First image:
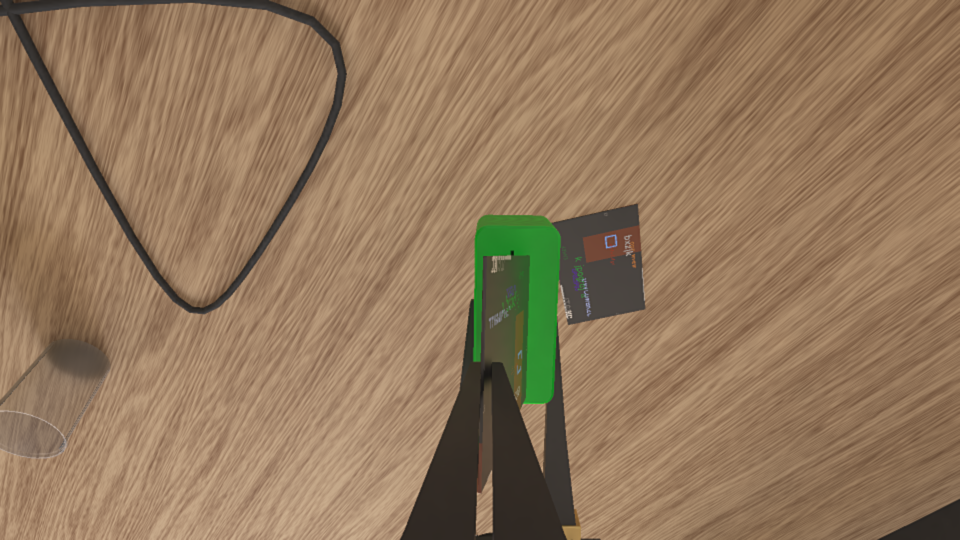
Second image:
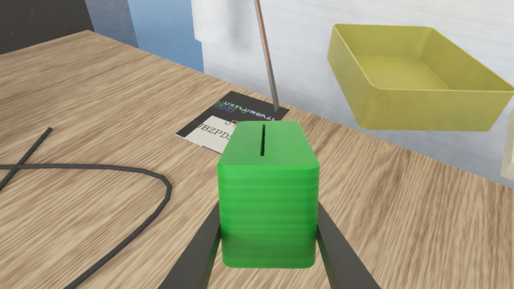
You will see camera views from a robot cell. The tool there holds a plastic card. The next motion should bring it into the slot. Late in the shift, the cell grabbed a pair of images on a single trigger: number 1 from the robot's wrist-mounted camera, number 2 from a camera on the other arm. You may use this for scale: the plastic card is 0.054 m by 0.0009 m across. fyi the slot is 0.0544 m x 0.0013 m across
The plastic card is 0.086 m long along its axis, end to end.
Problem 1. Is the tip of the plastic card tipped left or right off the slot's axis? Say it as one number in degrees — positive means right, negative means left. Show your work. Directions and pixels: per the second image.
Tip at (276, 109)
30 mm back along its center line: (262, 36)
If it were straight, that would be at (277, 32)
The difference has a component of 14.2 px left
At about 2.52 px/mm, that's 14.2 / 2.52 = 5.6 mm
Its back end leans asin(5.6 / 30) = 11° that way, so its tip points right
So: 11
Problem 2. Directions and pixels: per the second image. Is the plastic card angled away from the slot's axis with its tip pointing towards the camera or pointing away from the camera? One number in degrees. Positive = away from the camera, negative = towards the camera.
-10
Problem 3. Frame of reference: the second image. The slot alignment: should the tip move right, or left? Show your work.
Tip at (276, 109), slot at (263, 136)
Gap along the axis ≈ 11.4 mm
Pushed straight in, it lands at (276, 136)
Its miss has a component of 13.3 px right
Scale that way ≈ 2.34 px/mm
Offset = 13.3 / 2.34 = 5.7 mm
So: Left
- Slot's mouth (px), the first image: (510, 318)
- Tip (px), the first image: (526, 326)
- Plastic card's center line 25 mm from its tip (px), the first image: (518, 336)
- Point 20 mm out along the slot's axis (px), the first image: (512, 334)
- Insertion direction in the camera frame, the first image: [0.02, -0.23, 0.97]
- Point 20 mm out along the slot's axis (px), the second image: (262, 89)
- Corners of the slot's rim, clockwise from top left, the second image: (262, 124), (265, 124), (264, 155), (260, 155)
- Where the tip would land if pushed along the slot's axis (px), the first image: (524, 317)
